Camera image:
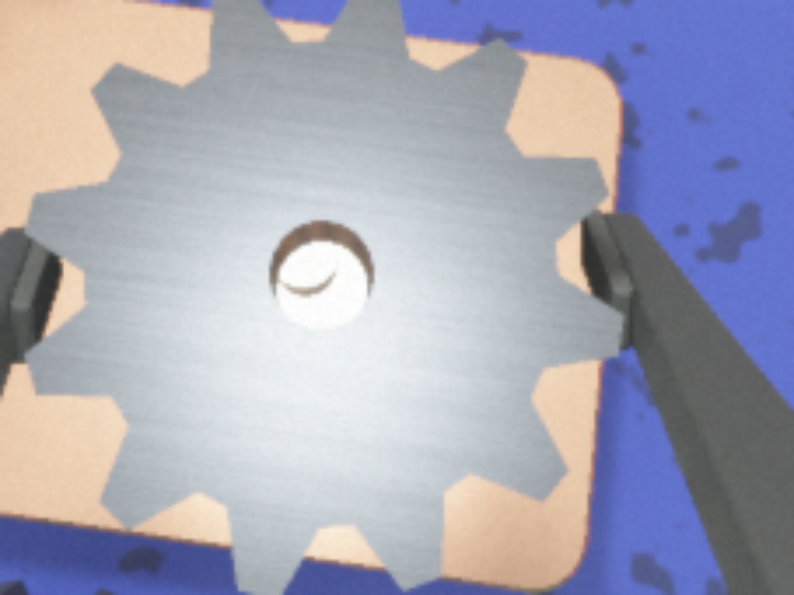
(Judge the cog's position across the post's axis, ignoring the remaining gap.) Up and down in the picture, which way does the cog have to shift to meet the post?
Up
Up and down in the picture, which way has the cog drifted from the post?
Down
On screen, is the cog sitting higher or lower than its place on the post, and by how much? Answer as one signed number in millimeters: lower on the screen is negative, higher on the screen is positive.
-4.8 mm
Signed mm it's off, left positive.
-2.0 mm
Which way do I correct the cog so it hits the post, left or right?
left
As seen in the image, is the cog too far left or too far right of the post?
Too far right
